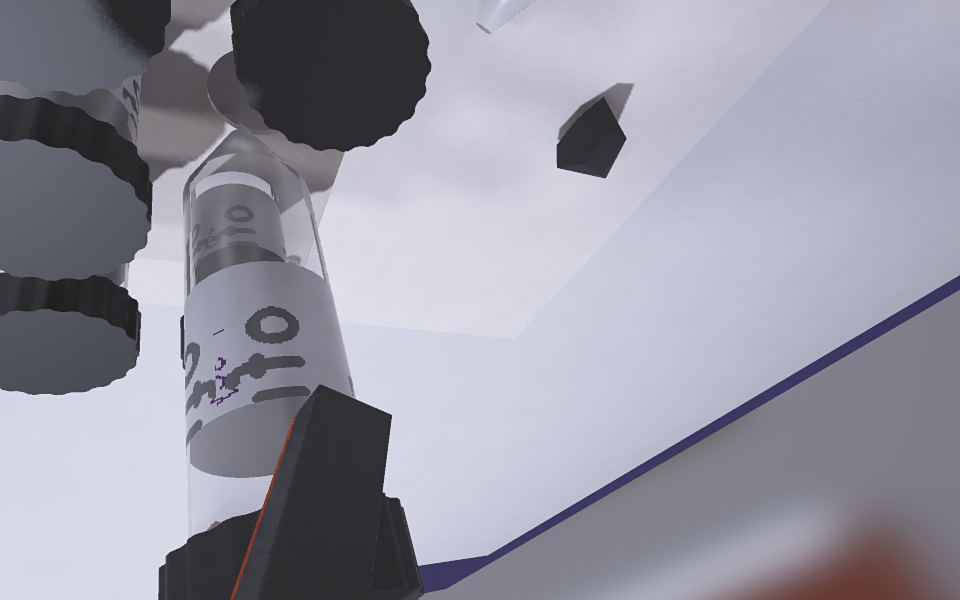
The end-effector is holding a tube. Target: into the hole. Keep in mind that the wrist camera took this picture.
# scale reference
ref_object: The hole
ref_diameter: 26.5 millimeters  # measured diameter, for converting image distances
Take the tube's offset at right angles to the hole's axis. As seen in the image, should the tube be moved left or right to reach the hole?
Right

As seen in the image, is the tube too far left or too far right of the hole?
Too far left

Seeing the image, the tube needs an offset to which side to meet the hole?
The right

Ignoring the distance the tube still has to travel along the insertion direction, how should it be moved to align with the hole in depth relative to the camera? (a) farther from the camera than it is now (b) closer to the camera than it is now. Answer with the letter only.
a

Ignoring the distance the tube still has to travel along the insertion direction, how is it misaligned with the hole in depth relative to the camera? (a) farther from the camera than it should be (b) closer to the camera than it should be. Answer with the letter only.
b
